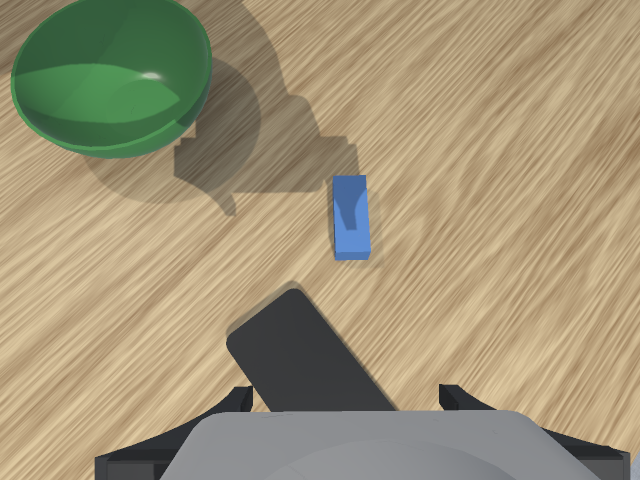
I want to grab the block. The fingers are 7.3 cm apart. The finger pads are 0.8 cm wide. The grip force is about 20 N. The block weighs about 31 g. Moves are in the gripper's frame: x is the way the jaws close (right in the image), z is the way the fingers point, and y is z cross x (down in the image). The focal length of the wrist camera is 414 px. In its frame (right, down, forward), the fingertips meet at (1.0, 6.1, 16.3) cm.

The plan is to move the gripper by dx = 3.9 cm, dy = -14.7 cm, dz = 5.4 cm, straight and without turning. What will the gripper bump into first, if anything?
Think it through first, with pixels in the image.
Path of the gripper's tip: (346, 394) to (412, 71)
Height above the table: 13.9 cm to 13.9 cm
Nothing is in the way.
Answer: Nothing
